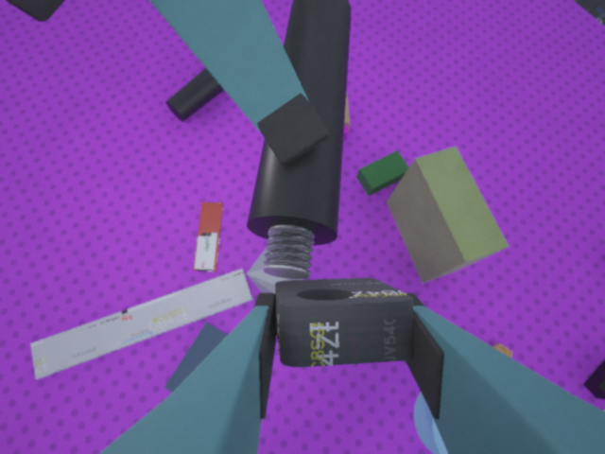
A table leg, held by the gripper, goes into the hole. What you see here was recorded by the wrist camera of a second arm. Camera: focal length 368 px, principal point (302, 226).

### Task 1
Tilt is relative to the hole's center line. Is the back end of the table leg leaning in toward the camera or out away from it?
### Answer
away

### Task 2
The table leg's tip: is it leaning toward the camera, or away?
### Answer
toward

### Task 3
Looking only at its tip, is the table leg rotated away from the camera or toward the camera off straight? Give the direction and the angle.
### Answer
Toward the camera, 20°

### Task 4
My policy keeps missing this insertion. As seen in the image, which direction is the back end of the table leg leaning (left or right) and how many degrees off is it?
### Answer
Right, 8 degrees

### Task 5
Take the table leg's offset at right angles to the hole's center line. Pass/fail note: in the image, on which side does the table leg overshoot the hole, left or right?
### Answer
Left

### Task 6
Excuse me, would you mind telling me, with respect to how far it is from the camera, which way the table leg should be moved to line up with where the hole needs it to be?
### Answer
Nearer the camera

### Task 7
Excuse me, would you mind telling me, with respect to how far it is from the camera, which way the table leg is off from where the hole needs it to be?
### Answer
Too far from the camera
